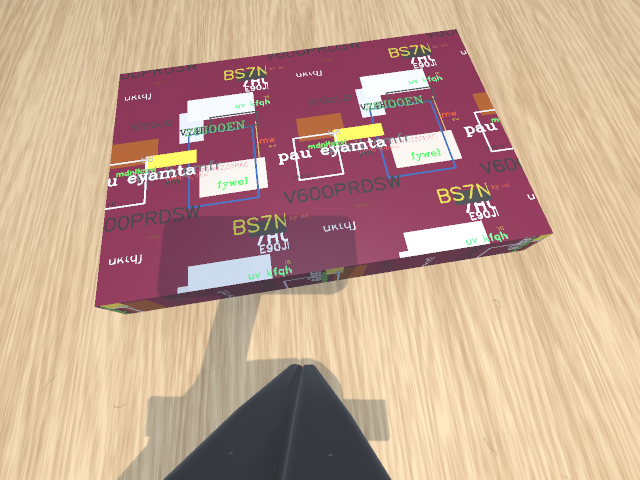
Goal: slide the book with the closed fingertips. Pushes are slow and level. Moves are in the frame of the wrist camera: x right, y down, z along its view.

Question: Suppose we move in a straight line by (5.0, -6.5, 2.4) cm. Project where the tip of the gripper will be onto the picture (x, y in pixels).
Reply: (411, 211)

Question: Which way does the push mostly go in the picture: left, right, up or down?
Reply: up

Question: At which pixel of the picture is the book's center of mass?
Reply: (309, 156)

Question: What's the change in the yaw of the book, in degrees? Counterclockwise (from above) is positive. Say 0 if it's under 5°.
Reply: 17
